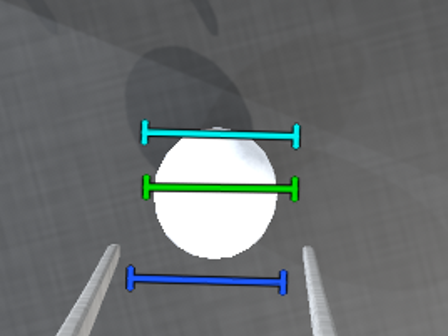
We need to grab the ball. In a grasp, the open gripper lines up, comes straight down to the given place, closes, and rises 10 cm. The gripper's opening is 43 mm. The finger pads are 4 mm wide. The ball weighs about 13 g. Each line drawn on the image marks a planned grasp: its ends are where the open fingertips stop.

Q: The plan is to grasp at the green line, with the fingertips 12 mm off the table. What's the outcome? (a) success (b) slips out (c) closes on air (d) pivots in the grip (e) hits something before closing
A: a
